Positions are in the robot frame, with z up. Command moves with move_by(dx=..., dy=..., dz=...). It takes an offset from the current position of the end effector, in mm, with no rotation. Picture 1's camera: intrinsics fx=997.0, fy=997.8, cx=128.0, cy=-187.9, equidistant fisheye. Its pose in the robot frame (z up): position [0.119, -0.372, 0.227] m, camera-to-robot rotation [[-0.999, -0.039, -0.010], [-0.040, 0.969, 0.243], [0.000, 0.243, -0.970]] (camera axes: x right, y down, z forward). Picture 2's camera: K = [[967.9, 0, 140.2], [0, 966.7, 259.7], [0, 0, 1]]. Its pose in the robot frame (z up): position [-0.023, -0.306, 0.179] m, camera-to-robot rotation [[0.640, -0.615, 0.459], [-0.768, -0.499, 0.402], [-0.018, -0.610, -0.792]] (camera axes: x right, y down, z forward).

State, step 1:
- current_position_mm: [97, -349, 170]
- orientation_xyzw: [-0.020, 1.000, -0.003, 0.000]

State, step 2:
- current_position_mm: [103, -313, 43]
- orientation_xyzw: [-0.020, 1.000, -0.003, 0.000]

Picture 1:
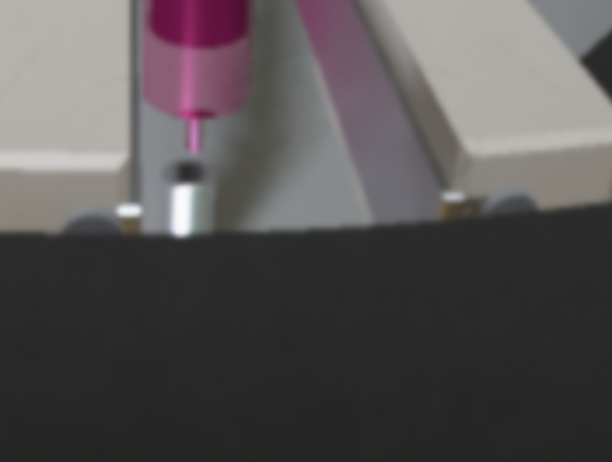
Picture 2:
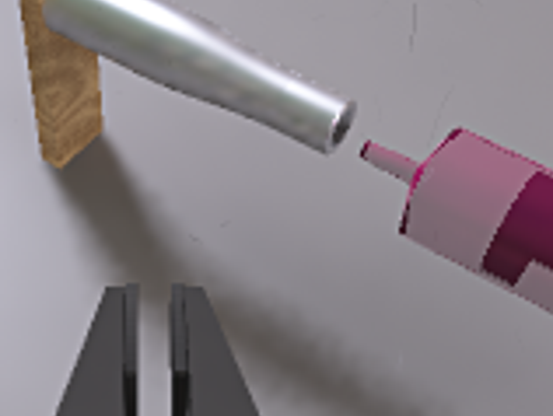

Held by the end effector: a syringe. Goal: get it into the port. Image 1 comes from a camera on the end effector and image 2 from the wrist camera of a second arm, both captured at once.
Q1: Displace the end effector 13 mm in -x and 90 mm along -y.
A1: move_by(dx=-13, dy=-90, dz=0)

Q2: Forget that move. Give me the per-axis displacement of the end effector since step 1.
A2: [6, 36, -127]
